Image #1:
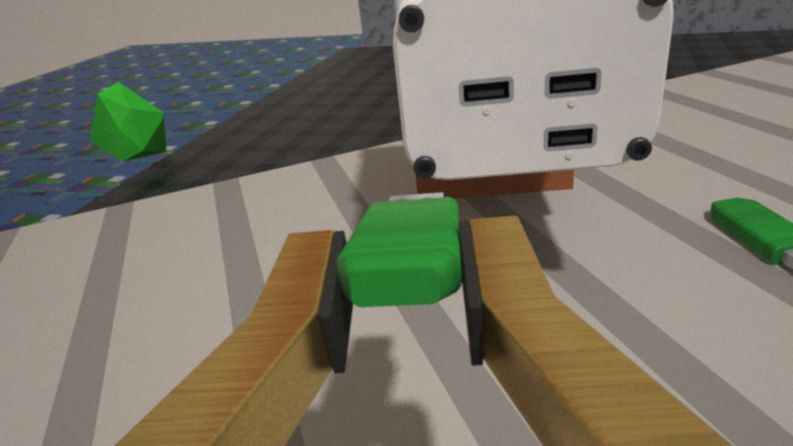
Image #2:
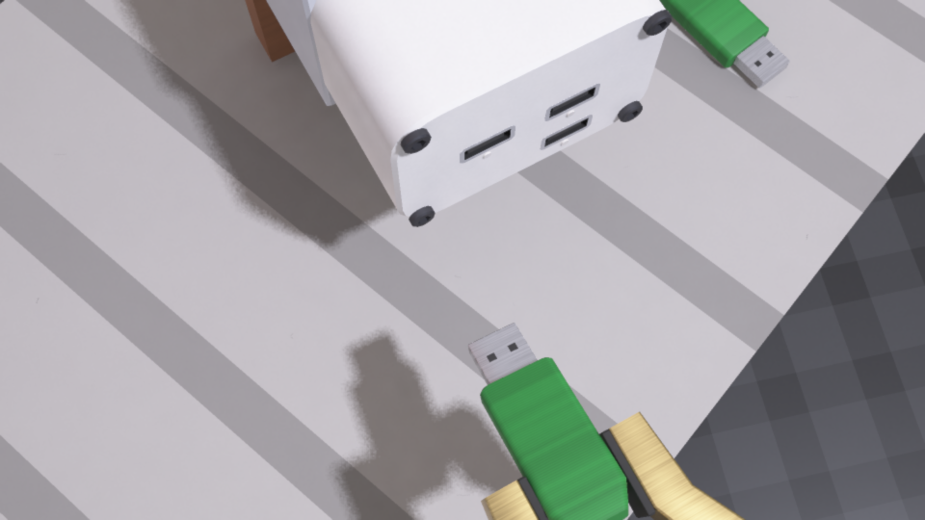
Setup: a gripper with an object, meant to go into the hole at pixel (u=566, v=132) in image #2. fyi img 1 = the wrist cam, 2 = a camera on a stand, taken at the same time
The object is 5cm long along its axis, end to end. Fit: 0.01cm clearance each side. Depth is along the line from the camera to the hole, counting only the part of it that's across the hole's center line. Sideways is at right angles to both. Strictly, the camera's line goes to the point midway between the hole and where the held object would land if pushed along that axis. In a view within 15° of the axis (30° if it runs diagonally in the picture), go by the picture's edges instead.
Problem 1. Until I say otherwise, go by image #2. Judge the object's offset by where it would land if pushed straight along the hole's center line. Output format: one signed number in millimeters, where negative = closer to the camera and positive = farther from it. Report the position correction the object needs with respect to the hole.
13.1
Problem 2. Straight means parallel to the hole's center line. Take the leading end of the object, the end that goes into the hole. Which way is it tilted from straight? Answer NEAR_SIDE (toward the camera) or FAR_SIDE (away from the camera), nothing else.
FAR_SIDE
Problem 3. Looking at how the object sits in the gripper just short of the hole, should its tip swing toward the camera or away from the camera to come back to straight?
Its tip should swing 15° toward the camera.
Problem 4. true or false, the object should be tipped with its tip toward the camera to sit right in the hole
true
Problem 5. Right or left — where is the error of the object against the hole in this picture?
Left
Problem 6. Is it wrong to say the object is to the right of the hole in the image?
Yes
